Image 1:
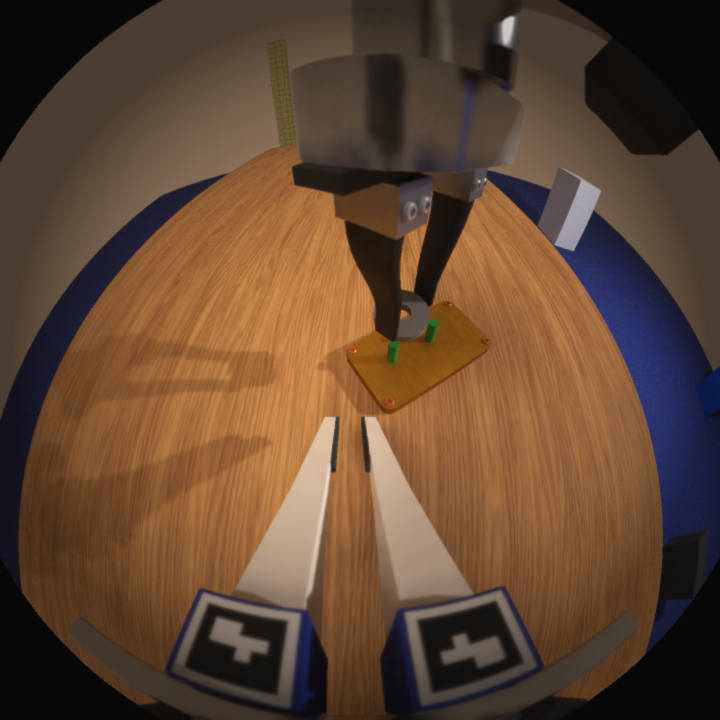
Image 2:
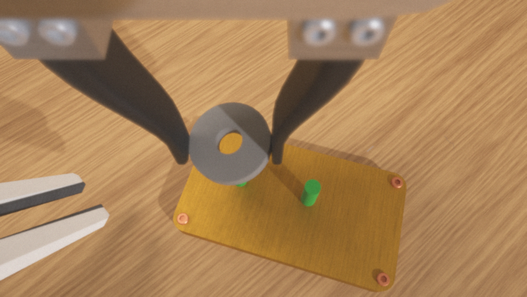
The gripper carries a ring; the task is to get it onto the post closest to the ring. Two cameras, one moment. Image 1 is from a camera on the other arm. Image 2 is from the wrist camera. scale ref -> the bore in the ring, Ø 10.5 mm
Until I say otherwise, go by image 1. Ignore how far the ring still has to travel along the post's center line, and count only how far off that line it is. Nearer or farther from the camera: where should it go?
farther
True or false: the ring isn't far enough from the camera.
True
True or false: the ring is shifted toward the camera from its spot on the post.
True
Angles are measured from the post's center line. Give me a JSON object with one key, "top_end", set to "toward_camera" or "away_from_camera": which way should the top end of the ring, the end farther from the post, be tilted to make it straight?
{"top_end": "away_from_camera"}
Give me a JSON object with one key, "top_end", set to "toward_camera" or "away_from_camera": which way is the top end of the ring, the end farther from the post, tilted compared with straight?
{"top_end": "toward_camera"}
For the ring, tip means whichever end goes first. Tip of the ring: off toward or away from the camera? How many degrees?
Away, 11°
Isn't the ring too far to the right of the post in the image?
Yes
